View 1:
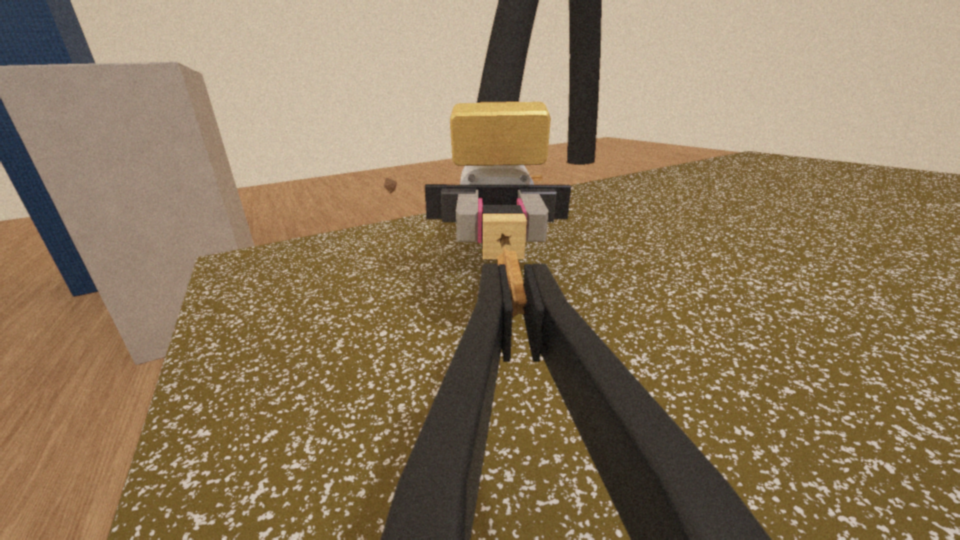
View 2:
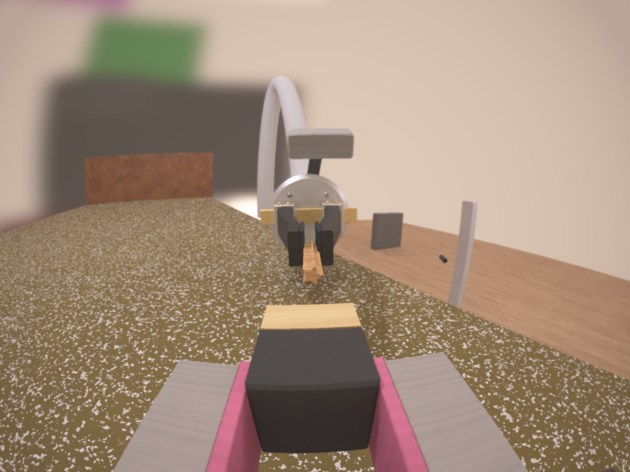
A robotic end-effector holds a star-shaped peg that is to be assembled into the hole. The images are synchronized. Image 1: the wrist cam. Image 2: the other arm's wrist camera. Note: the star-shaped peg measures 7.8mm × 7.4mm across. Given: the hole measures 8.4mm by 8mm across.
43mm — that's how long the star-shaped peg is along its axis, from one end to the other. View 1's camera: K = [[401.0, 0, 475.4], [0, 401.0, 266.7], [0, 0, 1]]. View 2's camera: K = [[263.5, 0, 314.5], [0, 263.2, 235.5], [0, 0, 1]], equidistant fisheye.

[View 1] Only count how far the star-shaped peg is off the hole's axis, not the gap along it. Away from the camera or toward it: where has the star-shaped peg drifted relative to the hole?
Toward it
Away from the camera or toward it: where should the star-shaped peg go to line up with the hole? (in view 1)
Away from it
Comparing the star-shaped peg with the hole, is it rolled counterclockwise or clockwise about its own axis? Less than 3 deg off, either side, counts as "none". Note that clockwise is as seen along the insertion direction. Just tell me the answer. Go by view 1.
none
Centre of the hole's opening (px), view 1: (504, 240)
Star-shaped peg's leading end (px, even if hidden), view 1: (507, 255)
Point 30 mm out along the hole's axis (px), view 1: (508, 265)
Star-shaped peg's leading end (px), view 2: (312, 275)
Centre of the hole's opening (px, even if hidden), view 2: (311, 338)
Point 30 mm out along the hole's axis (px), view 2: (309, 292)
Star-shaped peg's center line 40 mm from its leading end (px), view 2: (310, 248)
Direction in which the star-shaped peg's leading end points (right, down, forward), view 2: [0.03, 0.21, -0.98]
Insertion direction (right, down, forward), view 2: [0.03, 0.20, -0.98]
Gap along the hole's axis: 32.1 mm
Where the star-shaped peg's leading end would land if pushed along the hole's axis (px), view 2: (314, 320)
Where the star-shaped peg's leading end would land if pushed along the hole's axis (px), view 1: (502, 229)
